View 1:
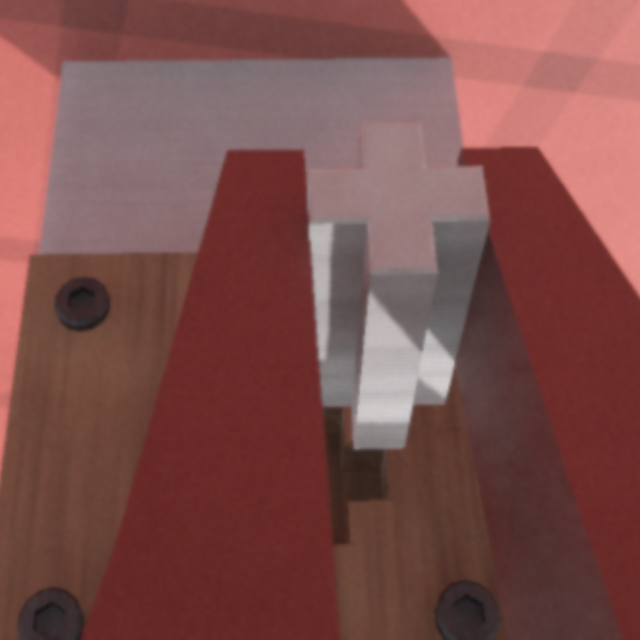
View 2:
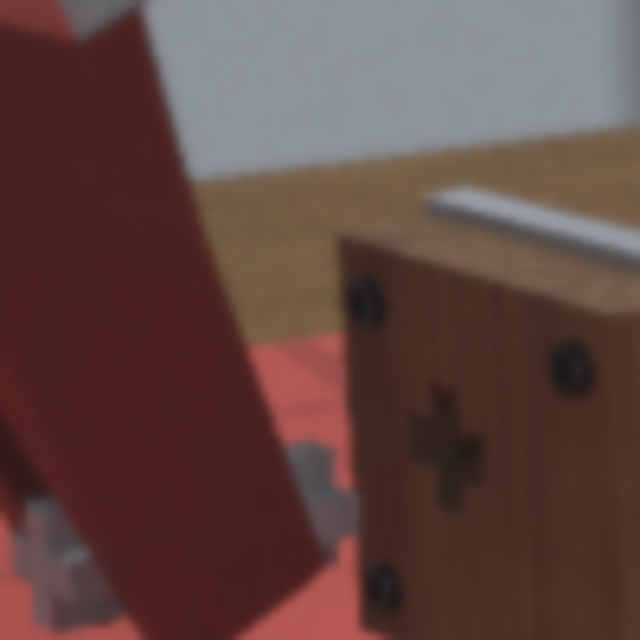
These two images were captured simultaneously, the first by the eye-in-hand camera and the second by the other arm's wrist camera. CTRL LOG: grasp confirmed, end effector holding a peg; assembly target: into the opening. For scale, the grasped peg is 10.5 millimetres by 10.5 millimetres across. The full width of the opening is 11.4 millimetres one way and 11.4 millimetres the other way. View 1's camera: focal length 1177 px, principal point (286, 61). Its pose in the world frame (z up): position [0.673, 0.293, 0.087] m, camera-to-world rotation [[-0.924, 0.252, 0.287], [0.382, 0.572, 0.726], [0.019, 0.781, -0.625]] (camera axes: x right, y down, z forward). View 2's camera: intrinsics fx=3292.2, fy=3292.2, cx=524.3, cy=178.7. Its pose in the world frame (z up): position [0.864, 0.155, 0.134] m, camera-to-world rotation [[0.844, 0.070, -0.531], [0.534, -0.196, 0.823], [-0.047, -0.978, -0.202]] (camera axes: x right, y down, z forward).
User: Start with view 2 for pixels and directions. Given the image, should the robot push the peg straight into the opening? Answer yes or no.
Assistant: No. Shift the peg 1.9 mm toward the top of the picture and 5.1 mm nearer to the camera. Then guide it straight in.
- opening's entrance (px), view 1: (318, 472)
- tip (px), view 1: (374, 382)
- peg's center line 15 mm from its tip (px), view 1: (385, 294)
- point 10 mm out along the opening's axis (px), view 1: (322, 426)
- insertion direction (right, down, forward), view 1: [-0.01, 0.63, 0.78]
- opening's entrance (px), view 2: (445, 449)
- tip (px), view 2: (327, 500)
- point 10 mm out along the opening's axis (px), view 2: (348, 473)
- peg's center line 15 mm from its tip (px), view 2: (177, 536)
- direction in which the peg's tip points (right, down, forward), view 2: [0.81, -0.15, 0.57]
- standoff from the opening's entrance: 9.8 mm
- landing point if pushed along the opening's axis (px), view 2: (421, 478)
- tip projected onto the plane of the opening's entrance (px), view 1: (366, 430)
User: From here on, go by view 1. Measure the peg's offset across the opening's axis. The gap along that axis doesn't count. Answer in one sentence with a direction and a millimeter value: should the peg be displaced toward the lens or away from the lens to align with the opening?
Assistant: It should be displaced 4.2 mm toward the lens.
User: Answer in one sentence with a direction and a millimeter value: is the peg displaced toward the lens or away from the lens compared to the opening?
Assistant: It is displaced 4.2 mm away from the lens.
